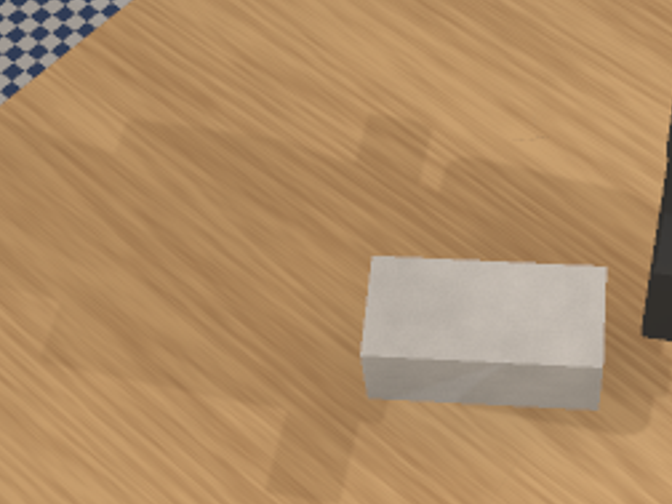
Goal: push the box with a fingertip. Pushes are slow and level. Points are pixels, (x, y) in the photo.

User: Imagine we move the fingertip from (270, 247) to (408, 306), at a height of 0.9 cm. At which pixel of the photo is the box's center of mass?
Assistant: (485, 333)

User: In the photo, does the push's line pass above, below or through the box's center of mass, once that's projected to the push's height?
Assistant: Through it

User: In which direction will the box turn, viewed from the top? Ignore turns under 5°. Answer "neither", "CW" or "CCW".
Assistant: neither
